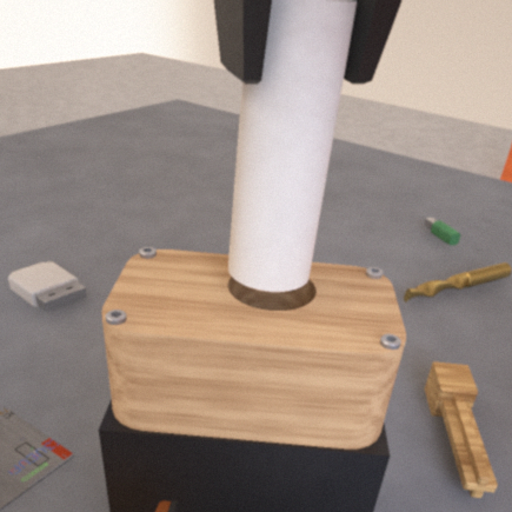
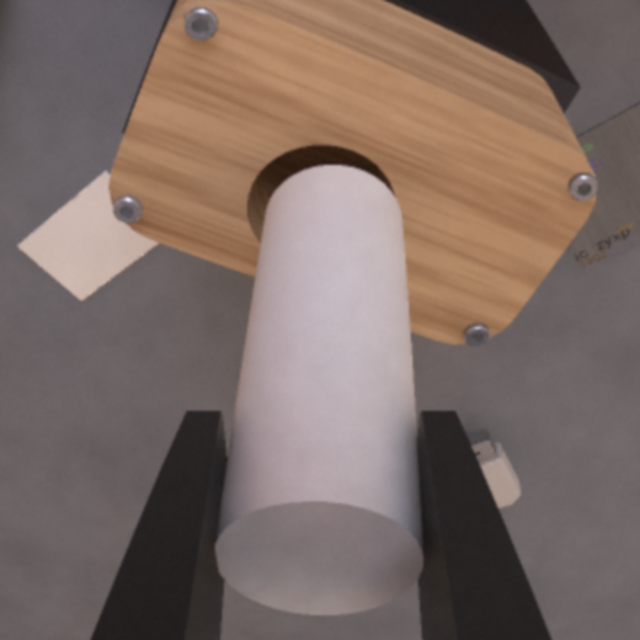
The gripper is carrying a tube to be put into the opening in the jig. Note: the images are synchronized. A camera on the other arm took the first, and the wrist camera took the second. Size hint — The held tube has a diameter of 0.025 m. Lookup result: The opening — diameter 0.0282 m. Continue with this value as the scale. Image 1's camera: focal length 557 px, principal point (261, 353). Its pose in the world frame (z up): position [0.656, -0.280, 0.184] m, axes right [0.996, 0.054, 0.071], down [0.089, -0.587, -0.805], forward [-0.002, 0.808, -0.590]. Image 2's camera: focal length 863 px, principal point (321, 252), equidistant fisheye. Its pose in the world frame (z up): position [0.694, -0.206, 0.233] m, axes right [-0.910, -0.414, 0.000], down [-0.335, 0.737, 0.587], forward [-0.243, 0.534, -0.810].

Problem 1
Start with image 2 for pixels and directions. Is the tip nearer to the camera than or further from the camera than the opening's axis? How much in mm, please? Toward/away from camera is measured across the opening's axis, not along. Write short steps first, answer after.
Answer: Image 2: tip at (333, 221), opening at (321, 210)
Image 1: tip at (268, 274), opening at (272, 287)
Let g be the gap along the axis, d the offset away from image 2's camera, and s the offset to the right in image 2
s ≈ 2.2 mm
In image 2 it looks 2.1 mm out along the axis: 0.55 g + 0.84 d - 0.01 s = 2.1
In image 1 it looks 3.9 mm out along the axis: 0.87 g + 0.44 d - 0.21 s = 3.9
Solving: g = 5.6 mm, d = -1.1 mm
Final answer: Nearer, 1.1 mm

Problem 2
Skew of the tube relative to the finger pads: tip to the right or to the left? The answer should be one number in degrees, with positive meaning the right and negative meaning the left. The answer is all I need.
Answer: 2

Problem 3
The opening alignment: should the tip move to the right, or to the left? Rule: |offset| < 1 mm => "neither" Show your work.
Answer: Tip at (333, 221), opening at (321, 210)
Gap along the axis ≈ 5.5 mm
Pushed straight in, it lands at (333, 205)
Its miss has a component of 11.8 px to the right
Scale that way ≈ 5.33 px/mm
Offset = 11.8 / 5.33 = 2.2 mm
Final answer: Left

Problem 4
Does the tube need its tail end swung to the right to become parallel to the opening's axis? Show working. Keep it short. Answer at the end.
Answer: Tip at (333, 221)
50 mm back along its center line: (324, 426)
If it were straight, that would be at (337, 426)
The difference has a component of 13.1 px to the left
At about 7.31 px/mm, that's 13.1 / 7.31 = 1.8 mm
Its tail end leans asin(1.8 / 50) = 2° that way, so its tip points to the right
Final answer: Yes
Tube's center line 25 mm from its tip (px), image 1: (278, 194)
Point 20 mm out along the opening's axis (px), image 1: (277, 227)
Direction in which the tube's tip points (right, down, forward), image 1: [-0.10, 0.81, 0.58]
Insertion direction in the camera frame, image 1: [-0.07, 0.80, 0.59]
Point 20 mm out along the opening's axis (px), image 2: (321, 275)
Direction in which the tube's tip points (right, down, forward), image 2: [0.04, -0.59, 0.81]
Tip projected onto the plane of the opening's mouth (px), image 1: (266, 289)

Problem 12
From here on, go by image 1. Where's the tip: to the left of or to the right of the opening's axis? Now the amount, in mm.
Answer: Left, 1.5 mm

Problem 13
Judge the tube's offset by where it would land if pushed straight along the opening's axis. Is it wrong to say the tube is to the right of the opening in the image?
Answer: Yes
